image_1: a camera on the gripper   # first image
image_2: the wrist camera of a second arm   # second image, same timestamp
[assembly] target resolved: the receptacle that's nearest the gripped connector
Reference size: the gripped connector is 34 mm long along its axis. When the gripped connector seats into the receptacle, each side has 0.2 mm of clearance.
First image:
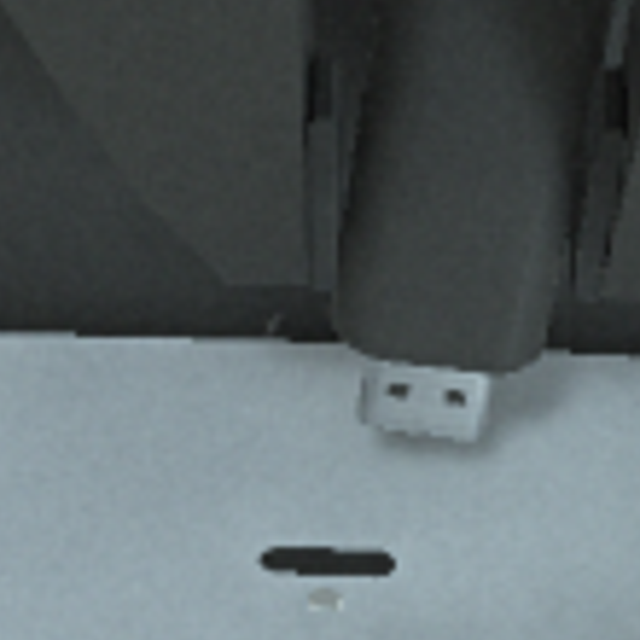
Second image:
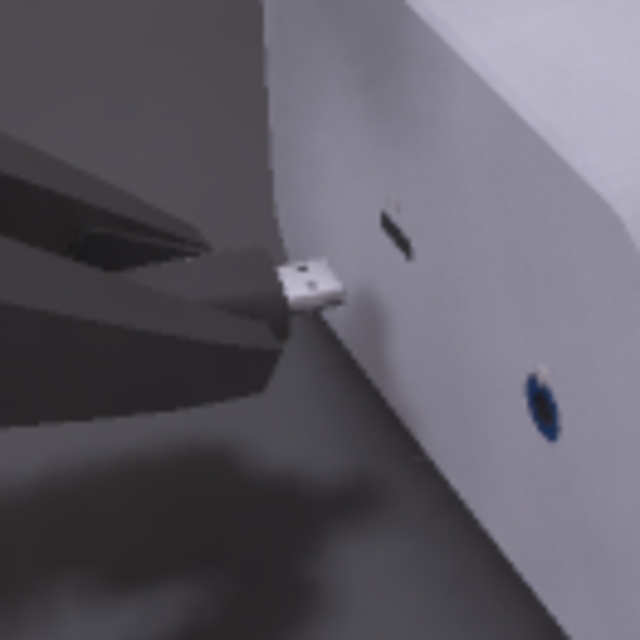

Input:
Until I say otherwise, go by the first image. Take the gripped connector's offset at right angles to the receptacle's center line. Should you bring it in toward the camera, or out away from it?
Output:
In toward the camera

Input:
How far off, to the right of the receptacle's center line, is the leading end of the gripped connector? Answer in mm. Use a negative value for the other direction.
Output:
6

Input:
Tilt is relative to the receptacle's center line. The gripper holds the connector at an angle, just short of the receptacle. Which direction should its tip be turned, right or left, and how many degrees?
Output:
Right, 7 degrees

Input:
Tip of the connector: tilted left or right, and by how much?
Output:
Left by 7°

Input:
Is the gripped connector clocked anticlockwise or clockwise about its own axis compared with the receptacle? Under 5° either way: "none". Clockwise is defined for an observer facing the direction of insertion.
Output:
none
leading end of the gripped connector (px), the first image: (419, 425)
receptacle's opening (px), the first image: (328, 561)
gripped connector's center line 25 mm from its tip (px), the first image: (481, 81)
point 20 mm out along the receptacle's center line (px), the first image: (330, 289)
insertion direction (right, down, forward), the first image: [-0.02, 0.72, 0.69]
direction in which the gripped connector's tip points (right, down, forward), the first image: [-0.13, 0.71, 0.69]
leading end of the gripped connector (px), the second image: (335, 280)
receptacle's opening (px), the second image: (396, 235)
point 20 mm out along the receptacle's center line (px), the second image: (228, 281)
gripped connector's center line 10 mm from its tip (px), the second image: (250, 297)
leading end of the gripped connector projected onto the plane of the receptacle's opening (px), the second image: (378, 269)
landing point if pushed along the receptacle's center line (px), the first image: (416, 493)
